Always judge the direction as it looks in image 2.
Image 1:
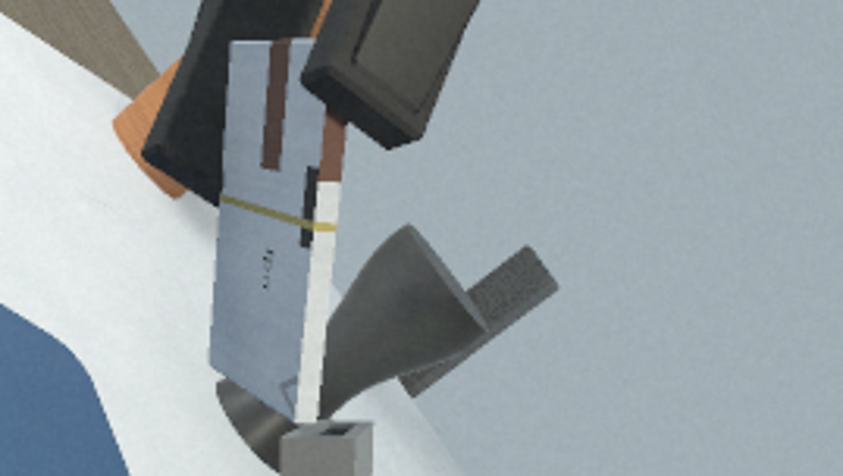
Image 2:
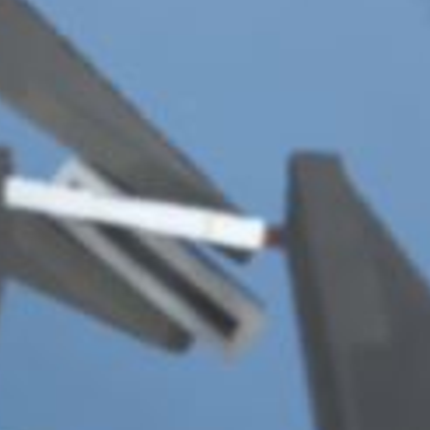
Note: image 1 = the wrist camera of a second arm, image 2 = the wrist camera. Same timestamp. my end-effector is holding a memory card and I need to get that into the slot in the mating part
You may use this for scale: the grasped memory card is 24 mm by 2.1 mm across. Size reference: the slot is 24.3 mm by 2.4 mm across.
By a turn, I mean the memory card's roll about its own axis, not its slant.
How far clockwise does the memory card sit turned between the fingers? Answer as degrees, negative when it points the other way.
9
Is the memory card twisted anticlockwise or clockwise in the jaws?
Clockwise
